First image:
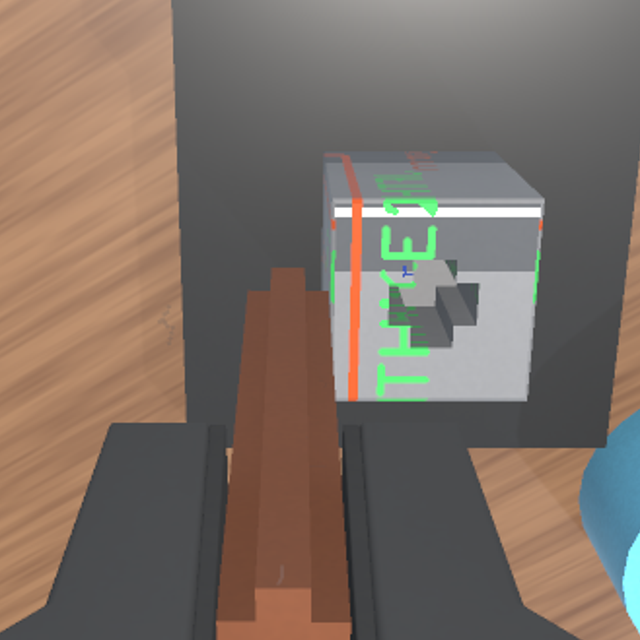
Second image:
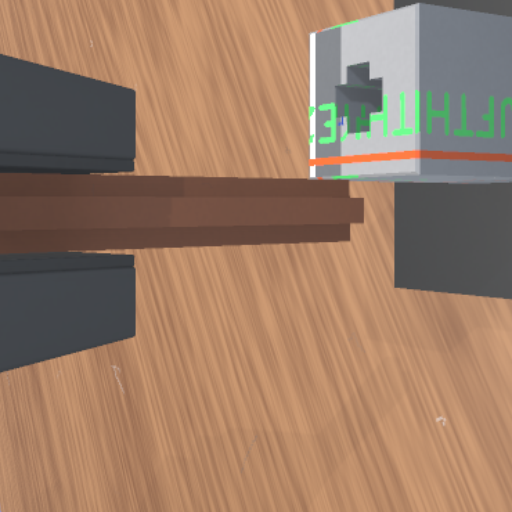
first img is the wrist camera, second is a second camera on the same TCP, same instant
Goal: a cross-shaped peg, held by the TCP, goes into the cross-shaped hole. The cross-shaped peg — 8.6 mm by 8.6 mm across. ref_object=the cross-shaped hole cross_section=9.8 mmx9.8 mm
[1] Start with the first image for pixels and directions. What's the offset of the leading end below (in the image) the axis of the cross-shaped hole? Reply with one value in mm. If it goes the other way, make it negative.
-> -1
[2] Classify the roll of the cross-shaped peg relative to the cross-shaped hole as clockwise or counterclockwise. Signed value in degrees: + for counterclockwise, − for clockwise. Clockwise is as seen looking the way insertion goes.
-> 0.0
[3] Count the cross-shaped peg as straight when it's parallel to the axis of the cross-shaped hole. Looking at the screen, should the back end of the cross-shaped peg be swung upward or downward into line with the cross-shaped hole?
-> upward
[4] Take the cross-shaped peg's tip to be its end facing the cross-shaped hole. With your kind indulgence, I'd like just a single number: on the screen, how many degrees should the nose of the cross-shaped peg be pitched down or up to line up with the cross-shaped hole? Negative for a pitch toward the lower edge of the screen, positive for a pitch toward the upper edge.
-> -5.4°
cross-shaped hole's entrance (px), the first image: (433, 304)
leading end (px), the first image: (288, 306)
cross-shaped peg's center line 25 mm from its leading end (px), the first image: (286, 400)
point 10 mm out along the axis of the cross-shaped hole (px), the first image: (443, 328)
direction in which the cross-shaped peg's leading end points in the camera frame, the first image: [0.01, -0.51, 0.86]
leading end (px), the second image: (340, 210)
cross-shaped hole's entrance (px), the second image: (358, 98)
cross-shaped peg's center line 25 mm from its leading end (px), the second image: (200, 211)
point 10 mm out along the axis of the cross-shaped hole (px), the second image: (302, 93)
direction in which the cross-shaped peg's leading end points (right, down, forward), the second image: [0.82, -0.01, 0.57]
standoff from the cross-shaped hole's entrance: 3 mm
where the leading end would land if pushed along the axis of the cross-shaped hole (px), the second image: (355, 210)
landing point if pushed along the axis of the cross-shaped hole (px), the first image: (288, 299)
